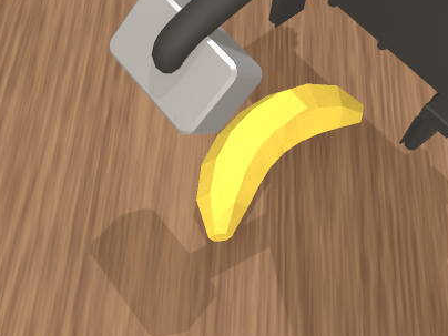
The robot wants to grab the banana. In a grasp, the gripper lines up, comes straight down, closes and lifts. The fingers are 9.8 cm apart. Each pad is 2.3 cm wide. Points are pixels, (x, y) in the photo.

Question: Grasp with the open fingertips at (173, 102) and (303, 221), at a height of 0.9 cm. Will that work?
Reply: Yes.
